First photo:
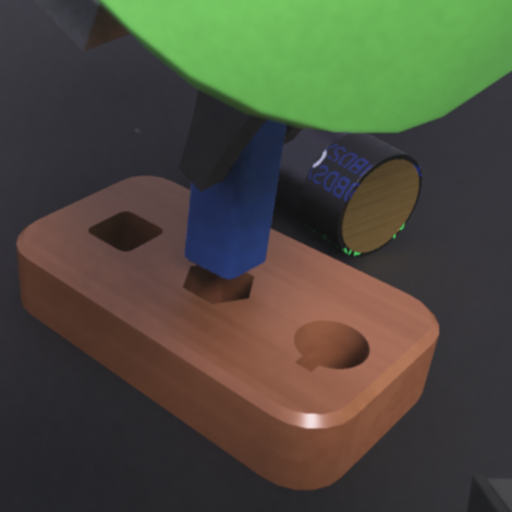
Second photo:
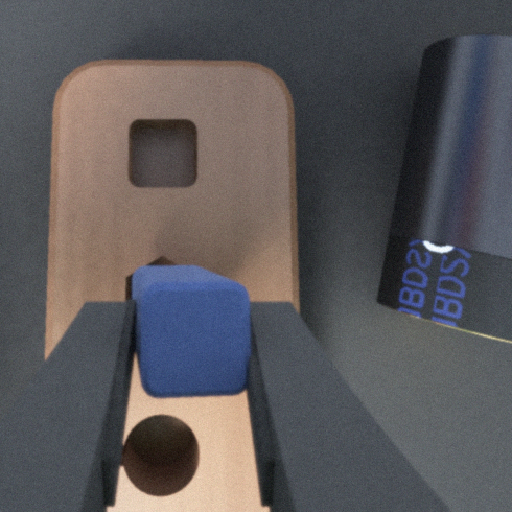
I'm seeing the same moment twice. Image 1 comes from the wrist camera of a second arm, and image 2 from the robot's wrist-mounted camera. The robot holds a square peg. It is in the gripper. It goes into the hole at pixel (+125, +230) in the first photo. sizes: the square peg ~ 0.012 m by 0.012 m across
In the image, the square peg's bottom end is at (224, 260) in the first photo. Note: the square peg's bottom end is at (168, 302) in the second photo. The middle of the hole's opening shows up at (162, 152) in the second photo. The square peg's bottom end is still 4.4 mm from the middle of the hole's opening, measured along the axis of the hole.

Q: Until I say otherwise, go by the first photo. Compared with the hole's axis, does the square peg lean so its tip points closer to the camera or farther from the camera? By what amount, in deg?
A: closer, 5°
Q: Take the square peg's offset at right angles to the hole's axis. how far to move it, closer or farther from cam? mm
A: farther, 15.7 mm
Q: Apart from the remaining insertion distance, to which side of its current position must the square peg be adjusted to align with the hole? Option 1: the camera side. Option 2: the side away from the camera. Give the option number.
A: 2
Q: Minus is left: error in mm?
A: 19.7 mm
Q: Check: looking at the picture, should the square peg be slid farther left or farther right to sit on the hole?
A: Farther left
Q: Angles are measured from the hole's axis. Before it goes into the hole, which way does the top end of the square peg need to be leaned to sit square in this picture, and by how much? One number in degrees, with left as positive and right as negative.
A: 2°
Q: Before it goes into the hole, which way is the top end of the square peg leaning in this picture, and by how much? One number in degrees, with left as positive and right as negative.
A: -2°
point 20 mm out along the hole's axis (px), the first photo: (126, 143)
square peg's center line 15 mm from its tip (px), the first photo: (233, 188)
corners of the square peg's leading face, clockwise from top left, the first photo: (185, 259), (220, 242), (263, 262), (228, 281)
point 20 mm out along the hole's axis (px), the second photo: (162, 137)
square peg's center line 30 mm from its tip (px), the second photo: (192, 334)
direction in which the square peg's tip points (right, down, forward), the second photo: [-0.13, 0.16, 0.98]
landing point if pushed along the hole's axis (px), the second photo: (168, 299)
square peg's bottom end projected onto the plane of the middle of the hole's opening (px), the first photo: (222, 279)
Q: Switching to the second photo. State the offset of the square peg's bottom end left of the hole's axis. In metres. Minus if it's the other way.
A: -0.0011
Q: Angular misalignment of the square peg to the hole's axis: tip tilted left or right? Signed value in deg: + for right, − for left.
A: -5
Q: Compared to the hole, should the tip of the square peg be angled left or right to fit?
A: Right.
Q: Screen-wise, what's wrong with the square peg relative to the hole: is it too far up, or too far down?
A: It's too far down on the screen.
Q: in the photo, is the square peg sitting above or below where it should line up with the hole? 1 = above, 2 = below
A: 2
